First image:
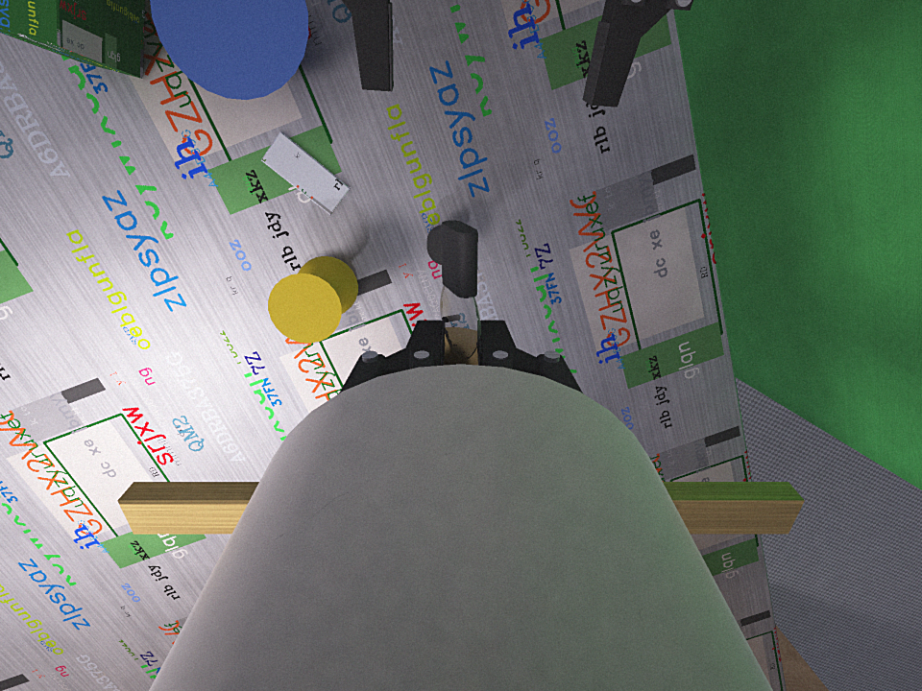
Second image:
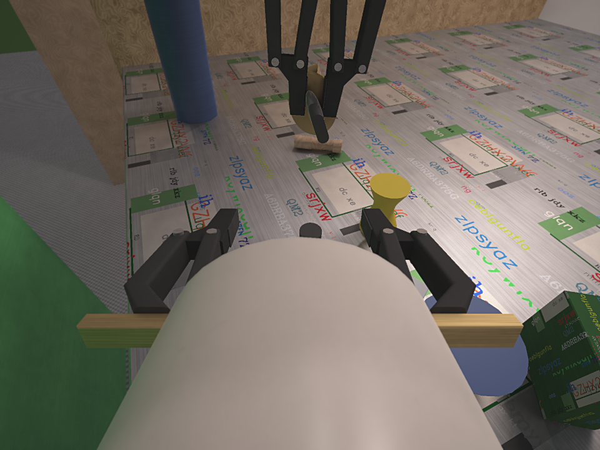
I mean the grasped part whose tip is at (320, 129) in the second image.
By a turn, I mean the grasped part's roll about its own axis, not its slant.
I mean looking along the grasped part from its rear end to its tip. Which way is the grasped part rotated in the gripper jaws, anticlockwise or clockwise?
clockwise
